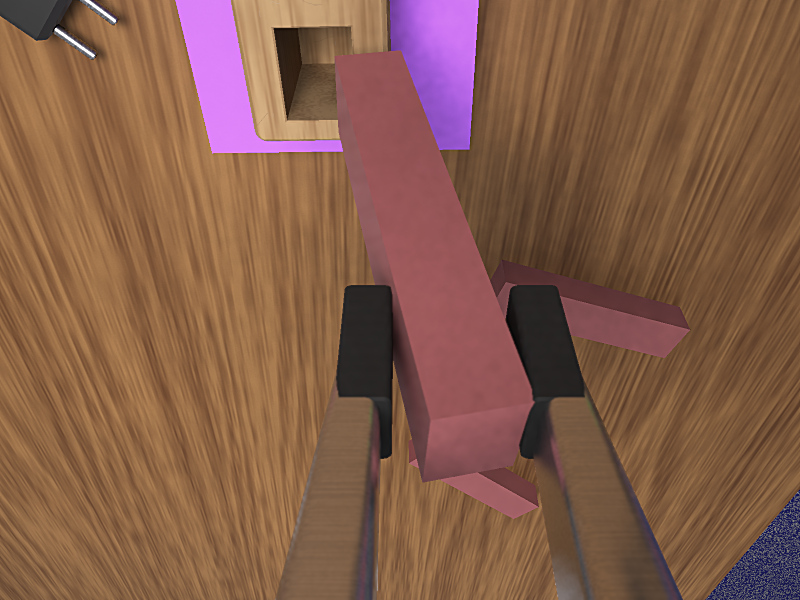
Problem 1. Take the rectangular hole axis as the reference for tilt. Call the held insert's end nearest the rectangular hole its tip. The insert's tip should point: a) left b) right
b
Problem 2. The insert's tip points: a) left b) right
a
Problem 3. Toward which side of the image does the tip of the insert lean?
Left
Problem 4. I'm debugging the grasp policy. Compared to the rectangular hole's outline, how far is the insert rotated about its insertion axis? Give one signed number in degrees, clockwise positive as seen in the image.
2°
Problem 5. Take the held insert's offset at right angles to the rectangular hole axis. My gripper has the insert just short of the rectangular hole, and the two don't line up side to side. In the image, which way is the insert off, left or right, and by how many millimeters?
Right, 15.0 mm
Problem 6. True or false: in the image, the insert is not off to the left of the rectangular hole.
True
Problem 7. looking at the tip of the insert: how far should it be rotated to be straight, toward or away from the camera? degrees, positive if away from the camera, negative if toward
+6°
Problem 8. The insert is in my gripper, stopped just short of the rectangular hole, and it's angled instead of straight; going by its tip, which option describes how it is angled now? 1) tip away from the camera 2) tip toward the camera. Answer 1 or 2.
2
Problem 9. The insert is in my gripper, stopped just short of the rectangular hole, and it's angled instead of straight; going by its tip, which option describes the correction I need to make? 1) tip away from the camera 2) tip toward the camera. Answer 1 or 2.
1
